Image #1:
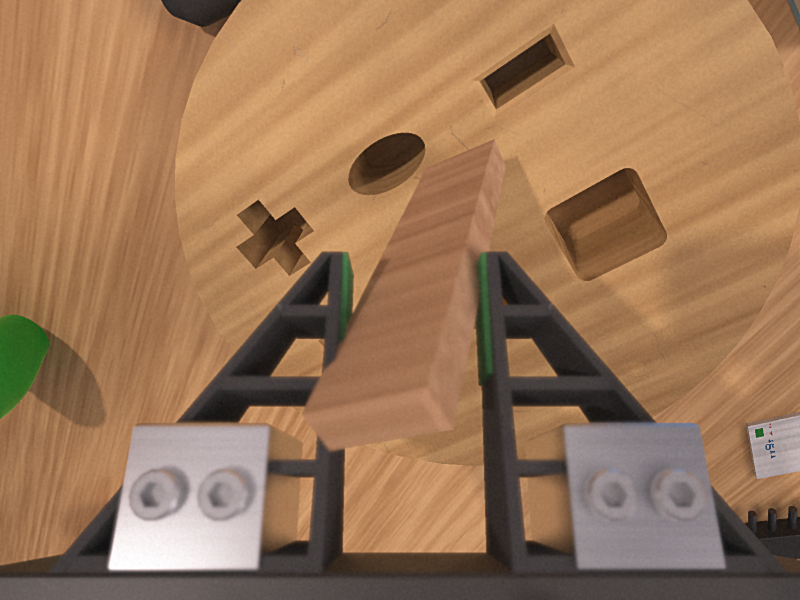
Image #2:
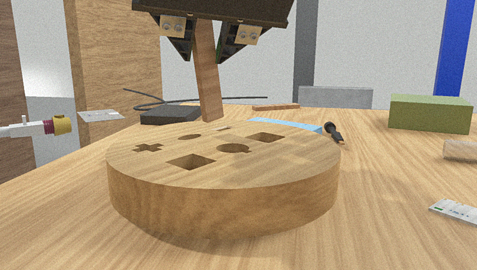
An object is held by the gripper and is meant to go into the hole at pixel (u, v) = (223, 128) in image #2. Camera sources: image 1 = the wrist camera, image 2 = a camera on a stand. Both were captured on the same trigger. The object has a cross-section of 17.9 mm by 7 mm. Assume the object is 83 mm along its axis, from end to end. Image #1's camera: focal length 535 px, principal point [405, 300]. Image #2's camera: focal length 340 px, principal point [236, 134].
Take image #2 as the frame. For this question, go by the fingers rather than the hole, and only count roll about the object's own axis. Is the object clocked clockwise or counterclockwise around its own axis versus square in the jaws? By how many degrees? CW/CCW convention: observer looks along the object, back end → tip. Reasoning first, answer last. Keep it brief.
Across its tip, its midline runs from [206, 122] to [220, 116]
Square in the fingers, that would run from [204, 121] to [222, 118]
So it's rolled about 28° counterclockwise
Final answer: 28° counterclockwise
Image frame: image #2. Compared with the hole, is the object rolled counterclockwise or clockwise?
clockwise
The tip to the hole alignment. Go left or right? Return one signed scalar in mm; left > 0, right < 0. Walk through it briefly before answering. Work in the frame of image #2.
Tip at [213, 119], hole at [223, 128]
Gap along the axis ≈ 12.7 mm
Pushed straight in, it lands at [213, 134]
Its miss has a component of 9.7 px left
Scale that way ≈ 1.13 px/mm
Offset = 9.7 / 1.13 = 8.6 mm
Final answer: -8.6
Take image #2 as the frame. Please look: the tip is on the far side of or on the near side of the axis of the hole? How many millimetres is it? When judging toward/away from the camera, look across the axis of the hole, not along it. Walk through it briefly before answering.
Tip at [213, 119], hole at [223, 128]
Gap along the axis ≈ 12.7 mm
Pushed straight in, it lands at [213, 134]
Its miss has a component of 5.7 px to the near side
Scale that way ≈ 0.27 px/mm
Offset = 5.7 / 0.27 = 21.1 mm
Final answer: 21.1 mm to the near side
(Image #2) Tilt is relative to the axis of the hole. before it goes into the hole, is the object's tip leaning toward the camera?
no
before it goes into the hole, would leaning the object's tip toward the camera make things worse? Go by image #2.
no
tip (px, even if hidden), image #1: [465, 165]
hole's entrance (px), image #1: [522, 73]
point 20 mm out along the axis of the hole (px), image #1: [531, 88]
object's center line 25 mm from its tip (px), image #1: [449, 211]
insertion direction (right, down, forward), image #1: [0.09, -0.51, 0.85]
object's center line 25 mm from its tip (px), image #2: [209, 91]
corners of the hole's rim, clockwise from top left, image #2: [212, 129], [227, 125], [233, 127], [219, 130]
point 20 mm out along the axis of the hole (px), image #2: [223, 106]
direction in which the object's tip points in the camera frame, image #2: [0.10, 0.93, 0.36]
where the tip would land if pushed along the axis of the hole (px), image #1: [465, 151]
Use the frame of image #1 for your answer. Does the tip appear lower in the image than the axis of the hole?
yes
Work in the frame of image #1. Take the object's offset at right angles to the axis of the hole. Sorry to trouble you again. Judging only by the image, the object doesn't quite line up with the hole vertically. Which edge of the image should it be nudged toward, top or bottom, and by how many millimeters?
Top, 18.9 mm
